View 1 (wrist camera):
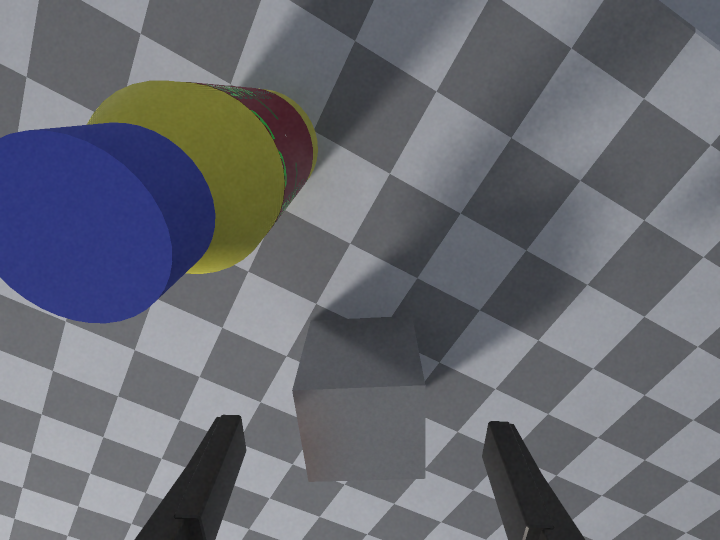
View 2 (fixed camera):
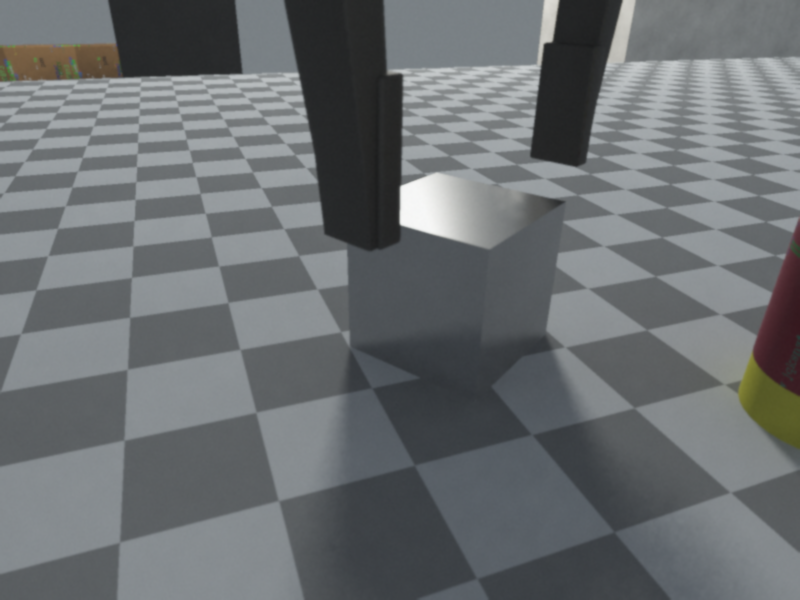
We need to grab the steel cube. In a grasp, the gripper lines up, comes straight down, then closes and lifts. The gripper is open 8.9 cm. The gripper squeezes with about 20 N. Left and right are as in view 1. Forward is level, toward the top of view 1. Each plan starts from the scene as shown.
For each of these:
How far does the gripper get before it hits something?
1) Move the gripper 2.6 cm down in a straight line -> All the way
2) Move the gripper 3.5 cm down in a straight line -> All the way
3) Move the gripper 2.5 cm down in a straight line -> All the way
